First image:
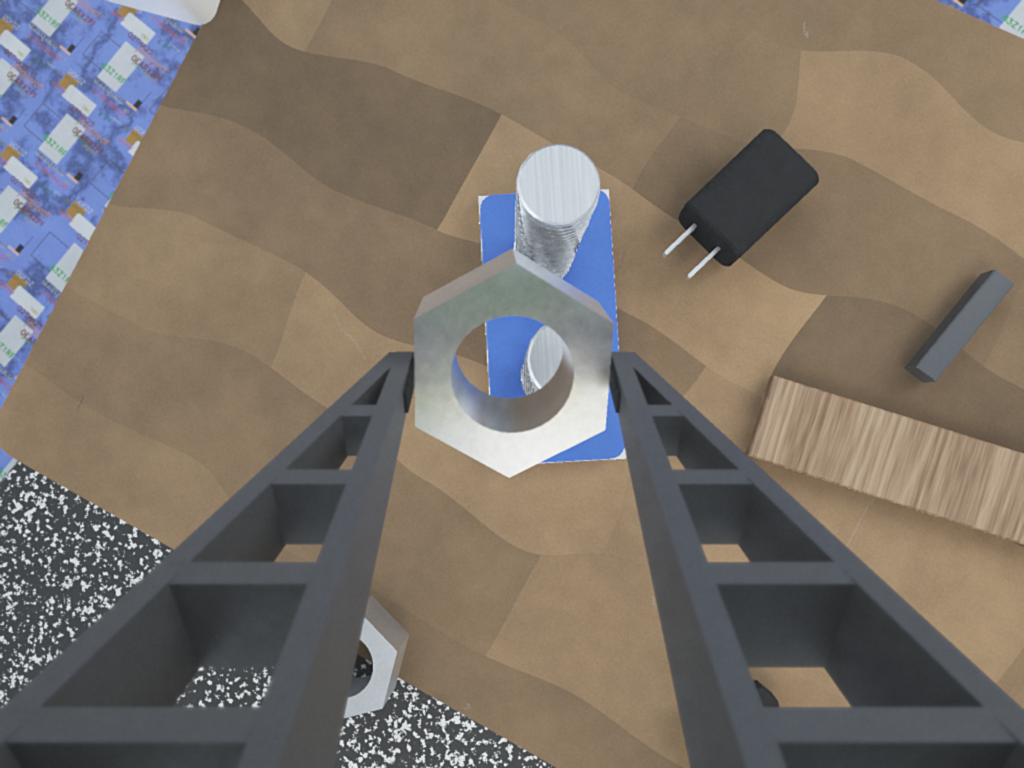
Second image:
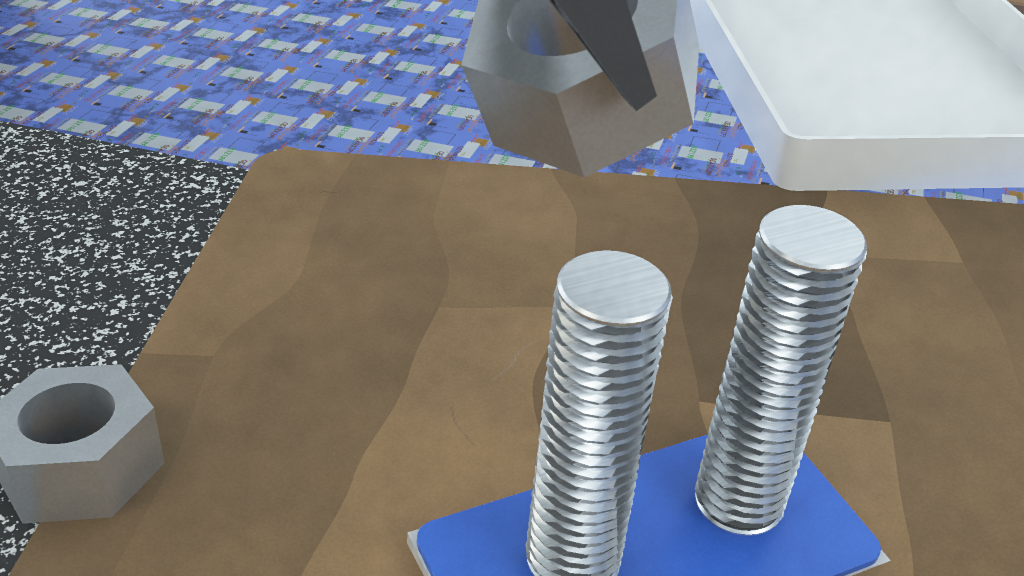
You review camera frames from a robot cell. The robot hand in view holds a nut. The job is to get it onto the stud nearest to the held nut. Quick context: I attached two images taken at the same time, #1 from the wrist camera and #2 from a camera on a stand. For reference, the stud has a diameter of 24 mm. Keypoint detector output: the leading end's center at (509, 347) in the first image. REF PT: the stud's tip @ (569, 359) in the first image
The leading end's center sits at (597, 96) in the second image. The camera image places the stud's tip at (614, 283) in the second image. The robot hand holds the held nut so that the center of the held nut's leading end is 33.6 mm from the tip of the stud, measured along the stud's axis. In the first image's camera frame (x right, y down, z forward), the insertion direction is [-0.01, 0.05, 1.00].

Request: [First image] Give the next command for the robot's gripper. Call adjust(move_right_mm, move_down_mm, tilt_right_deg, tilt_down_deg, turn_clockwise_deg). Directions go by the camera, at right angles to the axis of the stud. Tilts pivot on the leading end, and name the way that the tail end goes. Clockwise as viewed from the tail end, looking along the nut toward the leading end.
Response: adjust(16.6, -0.2, -2, -22, 0)
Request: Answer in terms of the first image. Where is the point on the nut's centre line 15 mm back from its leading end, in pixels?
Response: (511, 367)
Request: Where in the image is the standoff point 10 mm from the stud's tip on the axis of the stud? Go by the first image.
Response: (573, 356)
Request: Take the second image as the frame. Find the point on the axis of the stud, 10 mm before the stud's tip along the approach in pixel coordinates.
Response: (620, 243)
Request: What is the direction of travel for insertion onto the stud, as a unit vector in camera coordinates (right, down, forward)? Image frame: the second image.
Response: [-0.06, 0.78, 0.62]
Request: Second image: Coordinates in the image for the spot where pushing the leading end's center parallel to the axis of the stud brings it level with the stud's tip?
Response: (579, 236)
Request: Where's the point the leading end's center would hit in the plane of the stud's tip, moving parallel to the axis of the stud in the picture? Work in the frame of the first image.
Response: (509, 360)
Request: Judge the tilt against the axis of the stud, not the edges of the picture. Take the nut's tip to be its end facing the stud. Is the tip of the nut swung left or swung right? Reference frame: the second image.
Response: It's swung right.
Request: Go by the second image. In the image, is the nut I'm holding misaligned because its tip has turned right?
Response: Yes
